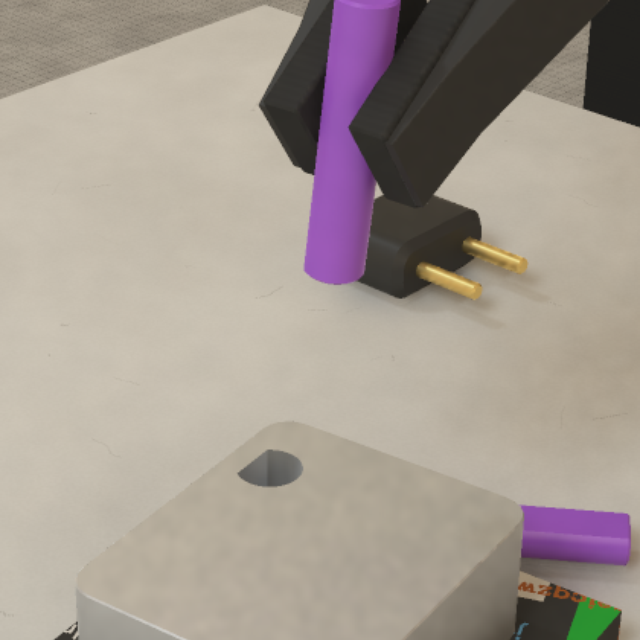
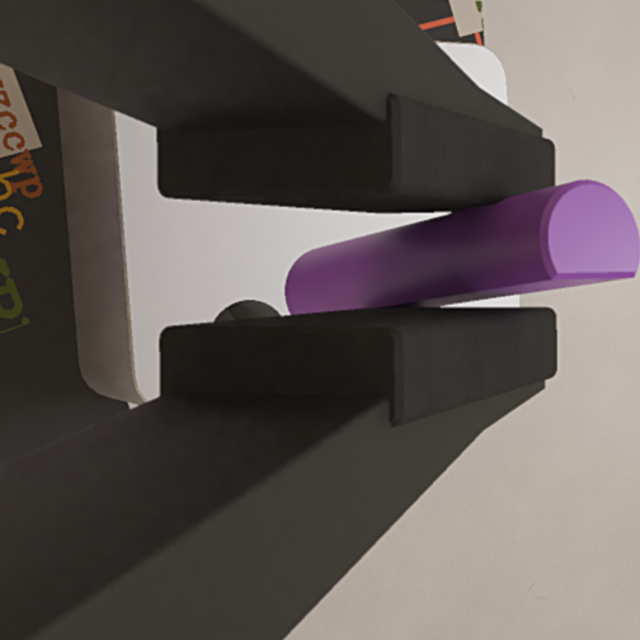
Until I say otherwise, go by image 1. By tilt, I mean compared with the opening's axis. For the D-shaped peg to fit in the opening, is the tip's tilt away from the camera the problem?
Yes

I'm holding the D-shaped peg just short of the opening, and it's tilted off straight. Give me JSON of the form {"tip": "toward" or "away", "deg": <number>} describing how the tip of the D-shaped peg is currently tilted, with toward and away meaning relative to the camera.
{"tip": "away", "deg": 3.1}

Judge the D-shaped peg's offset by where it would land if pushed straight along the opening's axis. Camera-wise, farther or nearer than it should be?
Farther

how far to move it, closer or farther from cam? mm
closer, 1 mm

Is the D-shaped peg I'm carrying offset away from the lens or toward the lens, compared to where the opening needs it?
It's offset away from the lens.

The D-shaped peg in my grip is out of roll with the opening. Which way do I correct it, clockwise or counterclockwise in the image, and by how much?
Counterclockwise, by 3.6°.

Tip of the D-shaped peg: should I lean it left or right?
Right.

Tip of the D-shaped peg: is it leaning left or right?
Left.

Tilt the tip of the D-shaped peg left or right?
Right

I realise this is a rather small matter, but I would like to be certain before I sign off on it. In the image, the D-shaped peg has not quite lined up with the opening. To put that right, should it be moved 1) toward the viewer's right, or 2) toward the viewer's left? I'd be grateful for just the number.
2
